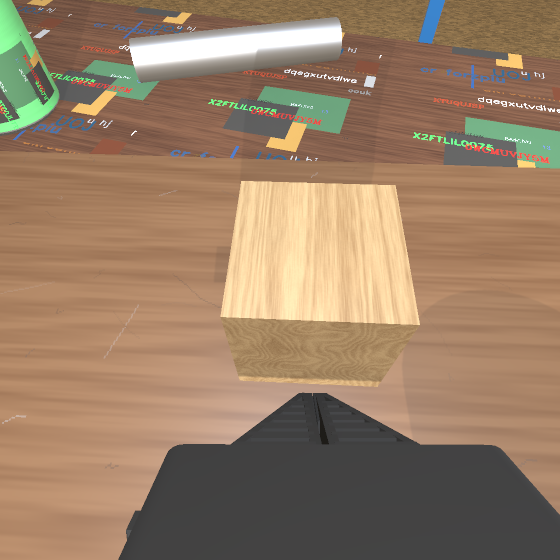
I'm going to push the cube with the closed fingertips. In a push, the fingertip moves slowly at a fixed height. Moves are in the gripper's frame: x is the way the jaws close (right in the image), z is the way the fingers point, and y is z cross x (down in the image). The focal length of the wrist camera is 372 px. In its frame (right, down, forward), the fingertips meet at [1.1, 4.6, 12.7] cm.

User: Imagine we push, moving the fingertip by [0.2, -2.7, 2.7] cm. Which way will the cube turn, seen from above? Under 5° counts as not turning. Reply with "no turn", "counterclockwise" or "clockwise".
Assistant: no turn

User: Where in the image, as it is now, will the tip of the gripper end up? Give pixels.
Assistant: [313, 316]

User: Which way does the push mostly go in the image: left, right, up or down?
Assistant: up
